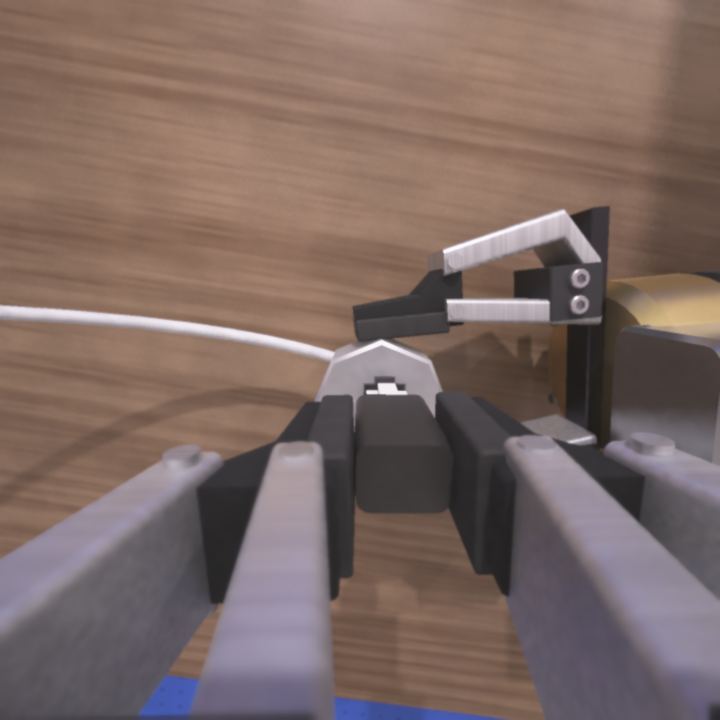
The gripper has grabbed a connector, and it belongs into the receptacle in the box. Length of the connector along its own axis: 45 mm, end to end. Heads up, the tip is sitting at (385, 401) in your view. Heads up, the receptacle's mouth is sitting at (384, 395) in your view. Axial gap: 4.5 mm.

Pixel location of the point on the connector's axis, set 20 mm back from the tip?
(391, 426)
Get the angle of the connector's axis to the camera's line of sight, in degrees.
18
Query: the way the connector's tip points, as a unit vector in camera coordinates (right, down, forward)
[0.00, -0.19, 0.98]
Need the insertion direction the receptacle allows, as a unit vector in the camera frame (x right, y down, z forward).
[0.00, -0.19, 0.98]
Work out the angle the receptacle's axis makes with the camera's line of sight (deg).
17
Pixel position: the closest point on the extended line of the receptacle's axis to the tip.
(385, 400)
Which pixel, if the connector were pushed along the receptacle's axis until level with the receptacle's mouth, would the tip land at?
(384, 396)
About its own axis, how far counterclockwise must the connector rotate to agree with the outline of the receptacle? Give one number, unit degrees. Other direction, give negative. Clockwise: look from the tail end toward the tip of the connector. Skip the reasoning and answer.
0
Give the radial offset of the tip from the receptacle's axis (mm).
0.3
